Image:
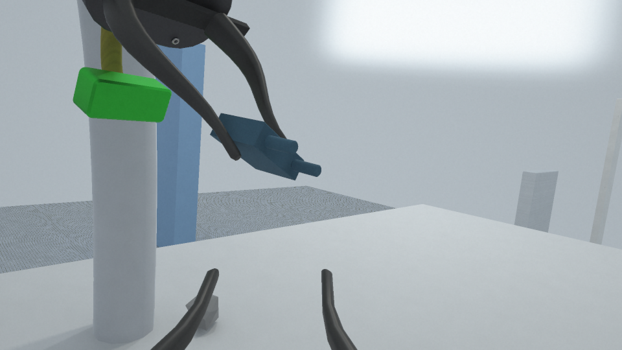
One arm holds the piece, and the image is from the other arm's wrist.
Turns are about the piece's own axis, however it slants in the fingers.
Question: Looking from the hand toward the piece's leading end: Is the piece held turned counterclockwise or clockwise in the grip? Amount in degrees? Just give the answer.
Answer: 27° counterclockwise
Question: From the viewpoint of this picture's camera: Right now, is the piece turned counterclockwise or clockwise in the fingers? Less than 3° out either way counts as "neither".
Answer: clockwise
